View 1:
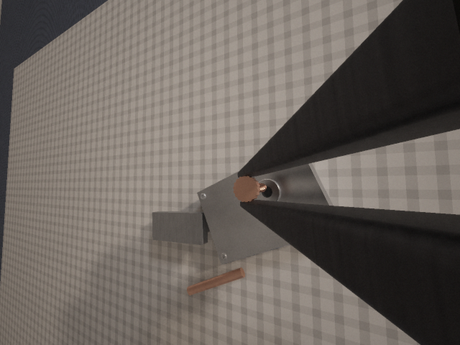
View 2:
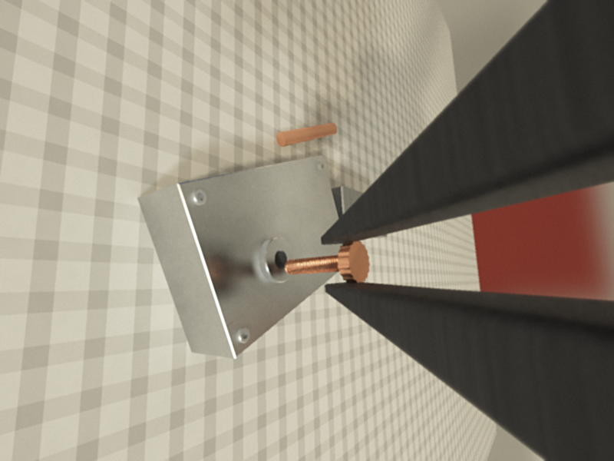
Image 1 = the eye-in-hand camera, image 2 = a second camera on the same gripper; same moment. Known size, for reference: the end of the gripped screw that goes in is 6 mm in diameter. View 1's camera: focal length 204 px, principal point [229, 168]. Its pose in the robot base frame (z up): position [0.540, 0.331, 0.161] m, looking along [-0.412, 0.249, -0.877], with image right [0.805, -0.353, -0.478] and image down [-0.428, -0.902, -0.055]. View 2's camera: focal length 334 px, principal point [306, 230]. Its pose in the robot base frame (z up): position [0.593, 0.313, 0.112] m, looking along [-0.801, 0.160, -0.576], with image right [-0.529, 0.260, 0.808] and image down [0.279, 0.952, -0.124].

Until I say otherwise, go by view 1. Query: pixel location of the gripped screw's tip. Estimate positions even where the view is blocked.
[262, 187]

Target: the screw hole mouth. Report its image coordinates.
[266, 192]

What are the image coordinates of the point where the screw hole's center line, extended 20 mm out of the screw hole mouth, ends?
[256, 193]

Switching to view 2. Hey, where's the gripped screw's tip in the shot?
[289, 267]

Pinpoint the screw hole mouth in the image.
[281, 259]

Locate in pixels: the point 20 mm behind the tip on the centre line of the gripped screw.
[332, 263]

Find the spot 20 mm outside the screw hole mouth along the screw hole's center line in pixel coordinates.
[323, 255]

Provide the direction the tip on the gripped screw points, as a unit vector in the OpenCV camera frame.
[-0.78, 0.13, 0.61]

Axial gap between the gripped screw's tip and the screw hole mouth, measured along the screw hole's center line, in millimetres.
2.4 mm

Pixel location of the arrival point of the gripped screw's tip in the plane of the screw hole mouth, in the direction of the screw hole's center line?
[285, 267]

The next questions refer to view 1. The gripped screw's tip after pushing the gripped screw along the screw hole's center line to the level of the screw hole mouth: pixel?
[263, 187]

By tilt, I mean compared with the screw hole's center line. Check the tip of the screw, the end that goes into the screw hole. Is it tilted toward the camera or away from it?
Away from it

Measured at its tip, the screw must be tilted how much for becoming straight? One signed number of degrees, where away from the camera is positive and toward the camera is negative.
-2°

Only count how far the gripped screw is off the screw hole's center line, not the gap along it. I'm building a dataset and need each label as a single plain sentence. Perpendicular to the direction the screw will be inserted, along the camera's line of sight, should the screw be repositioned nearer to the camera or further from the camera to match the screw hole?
It should be repositioned nearer to the camera.

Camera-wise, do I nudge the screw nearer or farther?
nearer
